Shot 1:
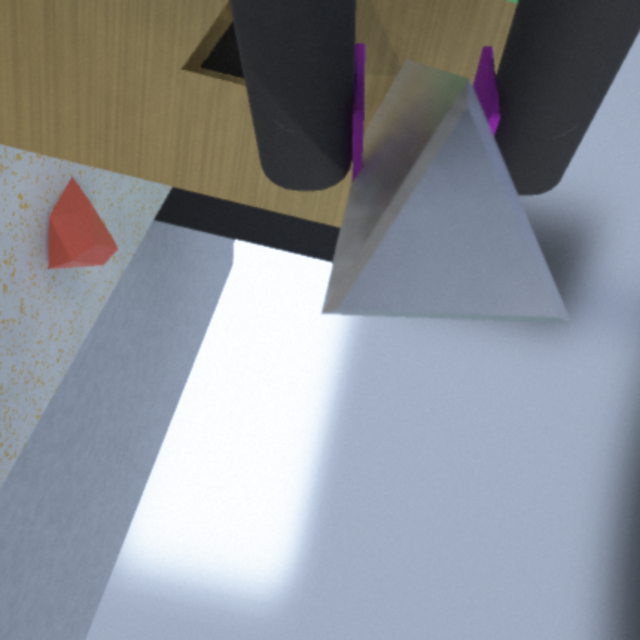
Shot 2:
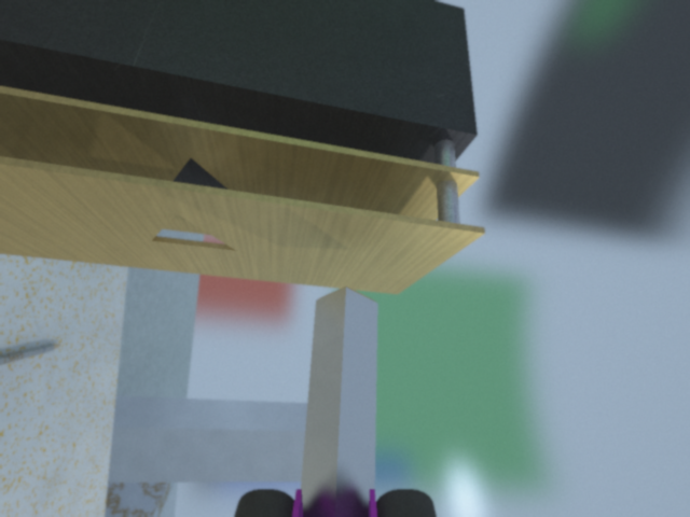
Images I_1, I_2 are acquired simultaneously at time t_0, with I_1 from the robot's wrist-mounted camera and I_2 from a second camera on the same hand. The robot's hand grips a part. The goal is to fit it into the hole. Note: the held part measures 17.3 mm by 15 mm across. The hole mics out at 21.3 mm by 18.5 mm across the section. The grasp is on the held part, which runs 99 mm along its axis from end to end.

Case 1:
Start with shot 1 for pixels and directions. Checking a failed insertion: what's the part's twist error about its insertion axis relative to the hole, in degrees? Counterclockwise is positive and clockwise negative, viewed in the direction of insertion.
12°

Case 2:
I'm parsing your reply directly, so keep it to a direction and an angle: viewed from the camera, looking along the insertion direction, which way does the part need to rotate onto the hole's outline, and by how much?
clockwise 12°

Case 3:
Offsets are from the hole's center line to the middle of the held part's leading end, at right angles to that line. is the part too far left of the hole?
no

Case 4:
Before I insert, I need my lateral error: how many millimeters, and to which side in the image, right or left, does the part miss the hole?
39.4 mm, right

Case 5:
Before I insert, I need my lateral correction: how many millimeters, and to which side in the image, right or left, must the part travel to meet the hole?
39.4 mm, left

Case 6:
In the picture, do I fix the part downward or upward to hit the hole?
Fix it upward in the picture.

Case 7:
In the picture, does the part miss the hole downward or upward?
It misses downward in the picture.

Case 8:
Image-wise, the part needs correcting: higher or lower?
Higher
